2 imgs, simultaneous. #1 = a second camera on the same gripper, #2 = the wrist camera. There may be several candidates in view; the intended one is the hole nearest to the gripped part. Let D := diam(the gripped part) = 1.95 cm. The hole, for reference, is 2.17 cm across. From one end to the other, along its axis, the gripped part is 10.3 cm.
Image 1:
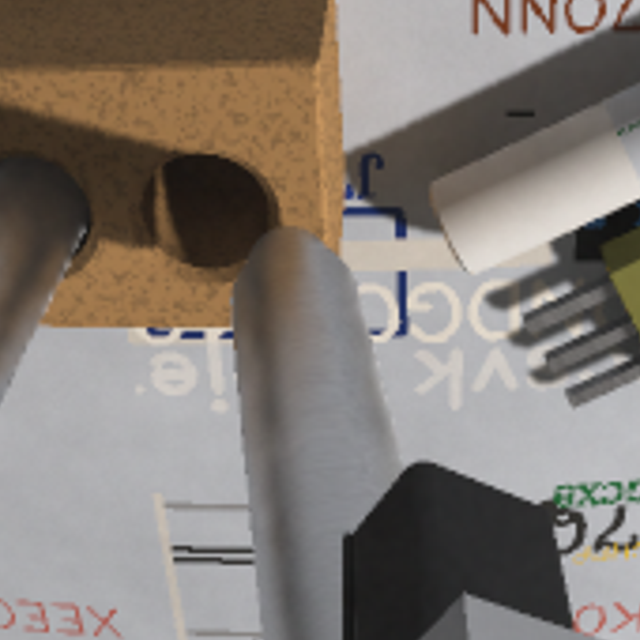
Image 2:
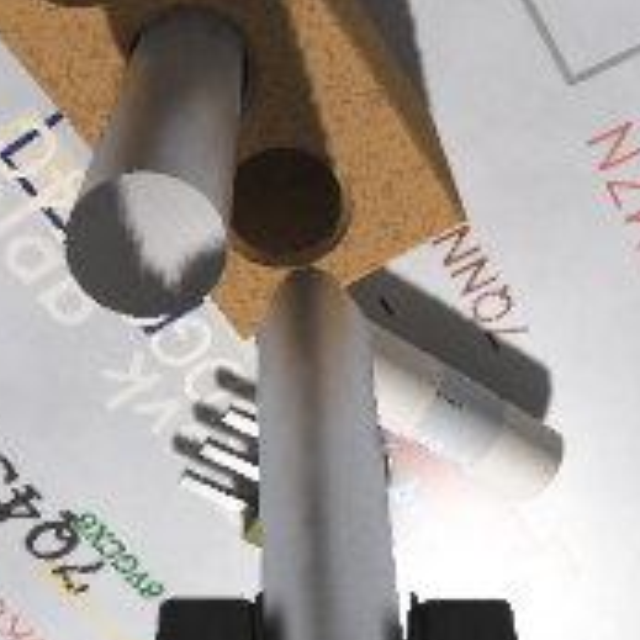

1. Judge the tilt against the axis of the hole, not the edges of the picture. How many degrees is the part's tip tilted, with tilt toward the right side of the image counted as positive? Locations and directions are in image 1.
-10.0°

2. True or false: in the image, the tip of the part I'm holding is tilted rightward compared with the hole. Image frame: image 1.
False

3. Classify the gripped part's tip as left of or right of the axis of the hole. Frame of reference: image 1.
Right
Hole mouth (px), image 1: (203, 217)
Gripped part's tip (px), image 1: (287, 258)
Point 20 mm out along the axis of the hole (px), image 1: (185, 277)
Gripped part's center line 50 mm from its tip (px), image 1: (324, 471)
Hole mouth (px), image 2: (283, 206)
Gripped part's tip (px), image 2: (309, 293)
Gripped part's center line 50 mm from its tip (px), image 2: (323, 497)
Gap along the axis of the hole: 7.6 mm
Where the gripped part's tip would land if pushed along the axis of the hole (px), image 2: (308, 274)
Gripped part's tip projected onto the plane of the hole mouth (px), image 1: (291, 236)
